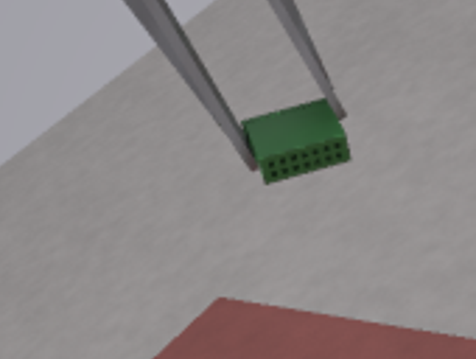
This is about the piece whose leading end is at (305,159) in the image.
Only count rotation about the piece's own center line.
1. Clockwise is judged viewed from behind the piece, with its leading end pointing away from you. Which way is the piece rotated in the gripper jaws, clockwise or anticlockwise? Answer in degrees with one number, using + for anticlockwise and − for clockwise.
16.8
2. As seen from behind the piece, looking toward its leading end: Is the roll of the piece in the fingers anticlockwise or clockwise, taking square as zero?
anticlockwise
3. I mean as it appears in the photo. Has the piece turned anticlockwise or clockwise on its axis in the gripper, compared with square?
clockwise
